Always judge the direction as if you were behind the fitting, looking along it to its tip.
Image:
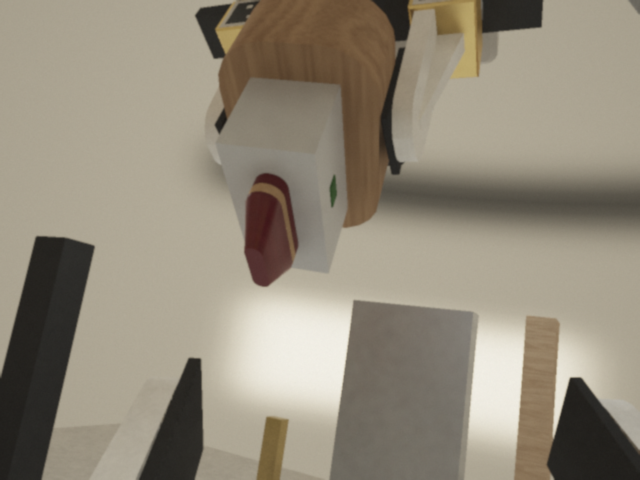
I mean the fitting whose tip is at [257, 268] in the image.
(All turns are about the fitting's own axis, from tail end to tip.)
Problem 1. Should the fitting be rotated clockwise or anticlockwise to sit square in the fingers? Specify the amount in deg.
clockwise, 10°
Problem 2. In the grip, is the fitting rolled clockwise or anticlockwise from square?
anticlockwise
